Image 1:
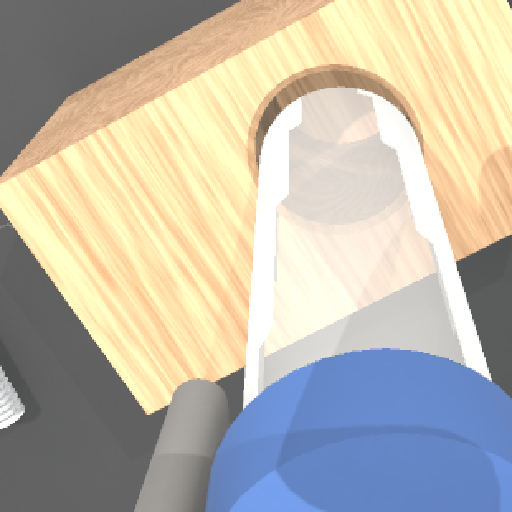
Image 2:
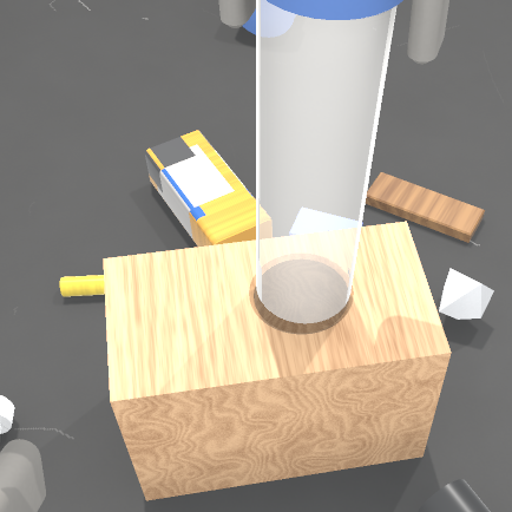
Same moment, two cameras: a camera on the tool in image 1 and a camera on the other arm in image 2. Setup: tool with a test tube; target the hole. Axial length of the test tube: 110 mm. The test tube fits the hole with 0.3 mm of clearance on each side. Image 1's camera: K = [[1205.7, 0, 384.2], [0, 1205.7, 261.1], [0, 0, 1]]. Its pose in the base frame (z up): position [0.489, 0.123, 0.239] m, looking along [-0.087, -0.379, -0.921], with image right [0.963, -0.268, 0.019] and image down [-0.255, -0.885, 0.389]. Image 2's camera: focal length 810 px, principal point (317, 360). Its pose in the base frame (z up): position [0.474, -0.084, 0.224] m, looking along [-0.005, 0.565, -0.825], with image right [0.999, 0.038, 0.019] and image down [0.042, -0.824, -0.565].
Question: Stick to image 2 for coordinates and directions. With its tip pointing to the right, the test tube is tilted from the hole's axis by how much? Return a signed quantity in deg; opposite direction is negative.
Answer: -2
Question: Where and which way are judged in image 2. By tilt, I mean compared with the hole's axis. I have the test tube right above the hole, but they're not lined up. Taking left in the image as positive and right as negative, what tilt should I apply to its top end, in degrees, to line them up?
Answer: 2°
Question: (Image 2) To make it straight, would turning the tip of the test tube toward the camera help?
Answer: Yes
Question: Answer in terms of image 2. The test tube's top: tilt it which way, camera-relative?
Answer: Away from the camera.
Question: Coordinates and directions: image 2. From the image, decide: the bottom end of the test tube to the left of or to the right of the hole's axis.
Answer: Right
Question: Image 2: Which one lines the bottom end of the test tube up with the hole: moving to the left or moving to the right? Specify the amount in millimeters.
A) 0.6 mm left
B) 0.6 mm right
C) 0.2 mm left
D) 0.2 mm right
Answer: A
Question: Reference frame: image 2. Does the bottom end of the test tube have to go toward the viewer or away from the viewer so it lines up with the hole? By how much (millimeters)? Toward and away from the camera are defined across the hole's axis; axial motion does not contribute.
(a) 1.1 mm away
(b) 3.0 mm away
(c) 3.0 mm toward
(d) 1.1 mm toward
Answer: a
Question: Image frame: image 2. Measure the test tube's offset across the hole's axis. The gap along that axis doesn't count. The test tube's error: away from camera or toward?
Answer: Toward the camera.
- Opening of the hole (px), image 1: (335, 151)
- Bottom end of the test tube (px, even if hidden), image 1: (340, 163)
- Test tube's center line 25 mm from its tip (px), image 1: (347, 219)
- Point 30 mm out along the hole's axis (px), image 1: (331, 214)
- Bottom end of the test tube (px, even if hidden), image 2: (303, 286)
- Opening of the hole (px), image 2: (301, 292)
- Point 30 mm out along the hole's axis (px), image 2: (301, 218)
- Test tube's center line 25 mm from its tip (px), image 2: (308, 227)
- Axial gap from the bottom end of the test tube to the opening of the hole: 3.7 mm
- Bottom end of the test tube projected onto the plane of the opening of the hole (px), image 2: (303, 295)
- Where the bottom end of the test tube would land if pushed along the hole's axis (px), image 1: (340, 156)
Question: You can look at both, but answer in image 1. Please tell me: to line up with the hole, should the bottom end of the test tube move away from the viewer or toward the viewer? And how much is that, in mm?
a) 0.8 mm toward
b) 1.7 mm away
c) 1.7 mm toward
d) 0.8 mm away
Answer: a
